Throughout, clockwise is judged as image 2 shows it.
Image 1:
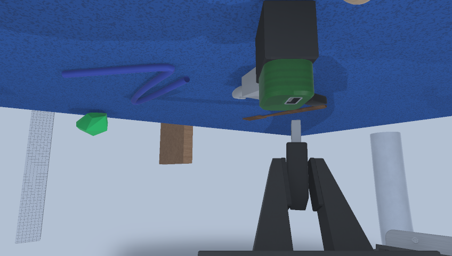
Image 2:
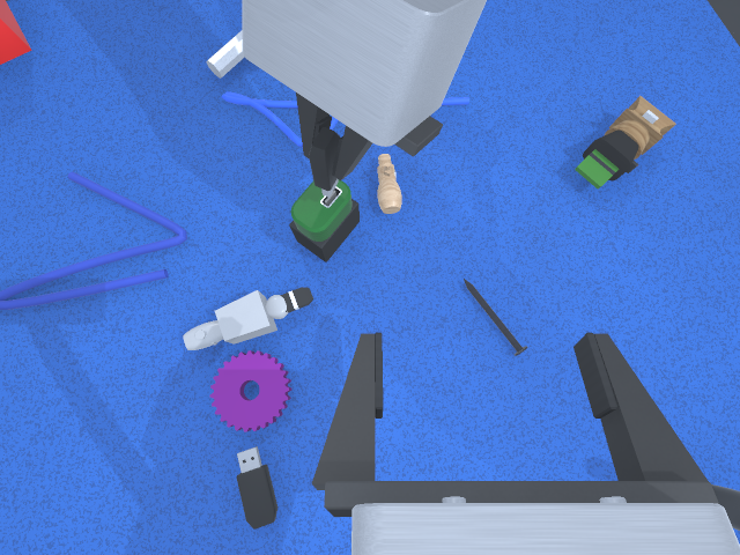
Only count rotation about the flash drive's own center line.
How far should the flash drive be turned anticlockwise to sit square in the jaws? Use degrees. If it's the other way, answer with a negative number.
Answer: -12.1

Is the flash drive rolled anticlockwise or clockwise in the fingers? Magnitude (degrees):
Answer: anticlockwise, 12.1°

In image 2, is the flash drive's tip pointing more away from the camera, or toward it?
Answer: away
